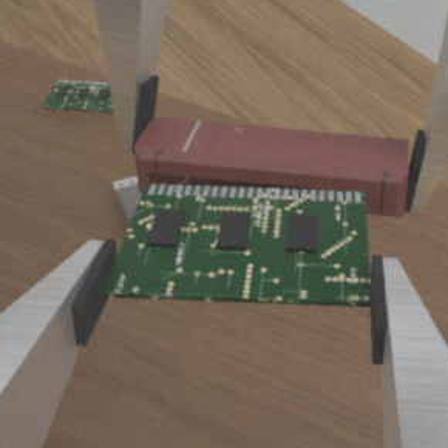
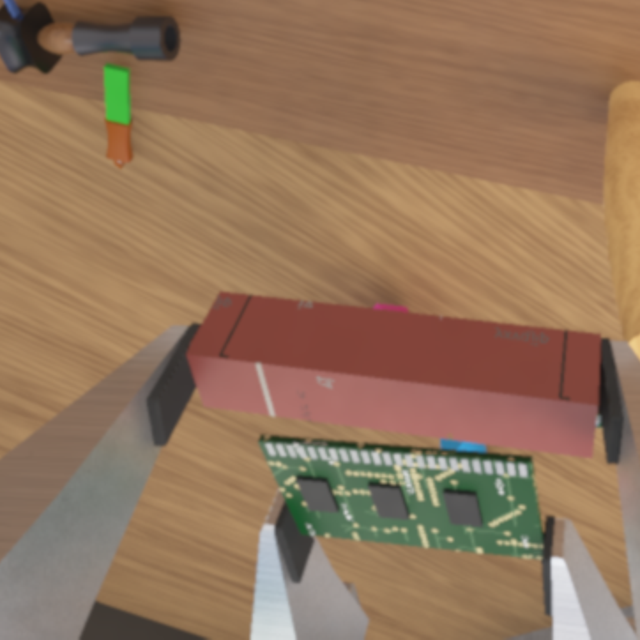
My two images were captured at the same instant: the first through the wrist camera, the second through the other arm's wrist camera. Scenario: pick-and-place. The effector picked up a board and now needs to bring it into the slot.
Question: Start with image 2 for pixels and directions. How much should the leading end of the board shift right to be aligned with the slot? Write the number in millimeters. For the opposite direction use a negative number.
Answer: 0
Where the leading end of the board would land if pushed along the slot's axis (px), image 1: (261, 172)
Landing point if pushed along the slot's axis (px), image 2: (387, 424)
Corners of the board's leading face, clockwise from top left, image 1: (148, 183), (362, 191), (361, 196), (148, 188)
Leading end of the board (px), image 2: (390, 447)
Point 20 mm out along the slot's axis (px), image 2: (390, 462)
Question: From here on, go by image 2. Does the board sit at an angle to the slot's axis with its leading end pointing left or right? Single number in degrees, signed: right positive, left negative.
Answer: -5
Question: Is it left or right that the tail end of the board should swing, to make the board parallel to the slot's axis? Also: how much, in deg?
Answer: Left, 5 degrees
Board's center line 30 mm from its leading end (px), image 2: (418, 536)
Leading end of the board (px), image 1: (255, 190)
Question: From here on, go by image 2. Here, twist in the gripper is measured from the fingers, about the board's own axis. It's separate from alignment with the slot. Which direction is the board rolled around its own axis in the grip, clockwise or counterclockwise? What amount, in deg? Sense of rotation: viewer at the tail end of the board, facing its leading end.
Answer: 0 degrees
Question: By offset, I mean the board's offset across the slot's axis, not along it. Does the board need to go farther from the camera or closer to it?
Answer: Farther from the camera, by 5 mm.
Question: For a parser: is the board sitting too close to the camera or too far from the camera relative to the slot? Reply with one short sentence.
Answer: It is too close to the camera.
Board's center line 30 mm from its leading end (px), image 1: (239, 288)
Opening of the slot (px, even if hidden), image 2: (380, 398)
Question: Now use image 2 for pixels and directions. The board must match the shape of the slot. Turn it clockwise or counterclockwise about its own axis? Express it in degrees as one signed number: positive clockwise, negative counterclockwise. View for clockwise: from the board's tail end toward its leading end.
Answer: 0
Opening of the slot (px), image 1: (251, 187)
